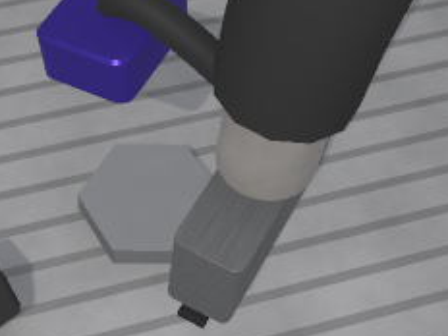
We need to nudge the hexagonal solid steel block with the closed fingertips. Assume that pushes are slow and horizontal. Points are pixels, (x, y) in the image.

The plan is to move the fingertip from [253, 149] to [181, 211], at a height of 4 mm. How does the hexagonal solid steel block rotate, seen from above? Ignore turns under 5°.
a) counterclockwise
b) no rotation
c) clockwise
c
